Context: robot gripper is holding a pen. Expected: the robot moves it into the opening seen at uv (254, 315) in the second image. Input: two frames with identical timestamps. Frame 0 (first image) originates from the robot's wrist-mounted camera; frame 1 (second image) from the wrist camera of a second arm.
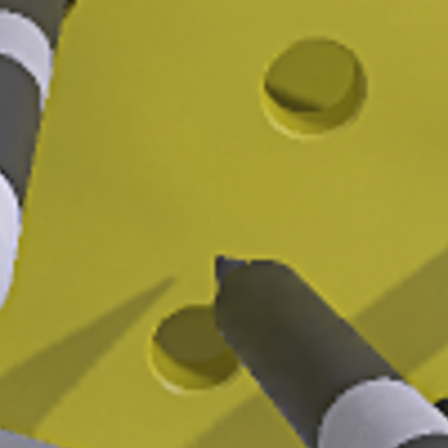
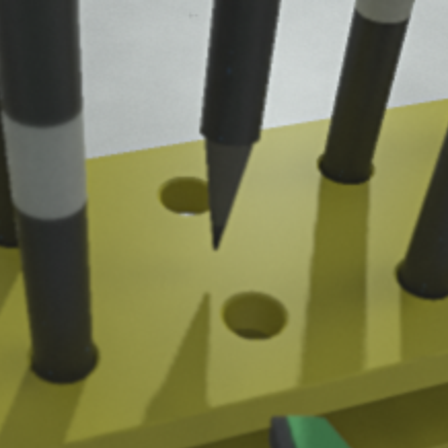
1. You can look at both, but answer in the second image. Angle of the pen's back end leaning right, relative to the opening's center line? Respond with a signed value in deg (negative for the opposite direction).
1

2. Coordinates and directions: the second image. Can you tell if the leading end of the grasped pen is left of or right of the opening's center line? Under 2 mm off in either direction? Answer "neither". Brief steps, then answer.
Leading end at x=215, y=249, opening at x=254, y=315
Gap along the axis ≈ 4.1 mm
Pushed straight in, it lands at x=213, y=268
Its miss has a component of 47.0 px left
Scale that way ≈ 6.2 px/mm
Offset = 47.0 / 6.2 = 7.6 mm
Final answer: left

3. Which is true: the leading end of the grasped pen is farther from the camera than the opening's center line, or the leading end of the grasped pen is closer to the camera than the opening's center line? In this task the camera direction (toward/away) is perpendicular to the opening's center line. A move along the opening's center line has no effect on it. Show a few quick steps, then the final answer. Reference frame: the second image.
The second image: leading end at x=215, y=249, opening at x=254, y=315
The first image: leading end at x=219, y=260, opening at x=197, y=350
Let g be the gap along the axis, d the offset away from the second image's camera, and s the offset to the right in the second image
s ≈ -7.6 mm
In the second image it looks 9.4 mm out along the axis: 0.72 g + 0.69 d + 0.03 s = 9.4
In the first image it looks -9.1 mm out along the axis: 0.42 g - 0.57 d + 0.71 s = -9.1
Solving: g = 4.2 mm, d = 9.6 mm
Final answer: farther

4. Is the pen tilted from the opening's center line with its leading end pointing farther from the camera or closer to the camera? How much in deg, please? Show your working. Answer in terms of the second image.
Leading end at x=215, y=249
30 mm back along its center line: x=240, y=51
If it were straight, that would be at x=234, y=72
The difference has a component of 26.8 px farther from the camera
At about 3.99 px/mm, that's 26.8 / 3.99 = 6.7 mm
Its back end leans asin(6.7 / 30) = 13° that way, so its leading end points closer to the camera
Final answer: 13 degrees closer
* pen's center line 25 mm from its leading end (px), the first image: x=277, y=325
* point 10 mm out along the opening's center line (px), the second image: x=262, y=266
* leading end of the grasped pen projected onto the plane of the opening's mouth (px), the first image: x=217, y=245

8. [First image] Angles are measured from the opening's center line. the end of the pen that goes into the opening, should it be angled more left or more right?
right

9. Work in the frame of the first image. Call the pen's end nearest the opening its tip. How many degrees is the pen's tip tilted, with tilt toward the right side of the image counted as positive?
-11°

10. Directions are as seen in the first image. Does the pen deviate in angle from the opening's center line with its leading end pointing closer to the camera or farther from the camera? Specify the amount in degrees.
7 degrees farther

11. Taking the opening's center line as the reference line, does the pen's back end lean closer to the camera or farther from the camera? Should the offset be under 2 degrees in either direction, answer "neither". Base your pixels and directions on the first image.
closer
